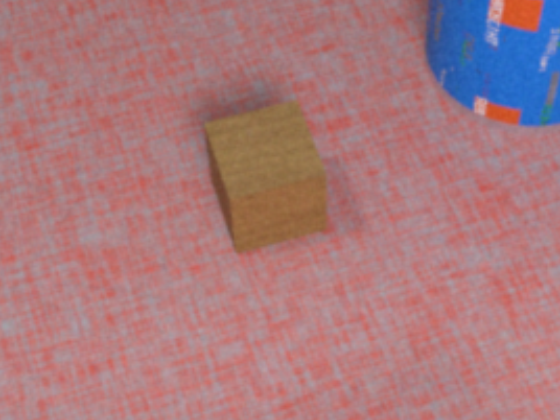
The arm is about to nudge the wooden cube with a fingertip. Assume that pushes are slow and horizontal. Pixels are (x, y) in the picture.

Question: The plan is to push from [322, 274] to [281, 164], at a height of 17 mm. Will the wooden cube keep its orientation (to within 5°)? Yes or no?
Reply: No
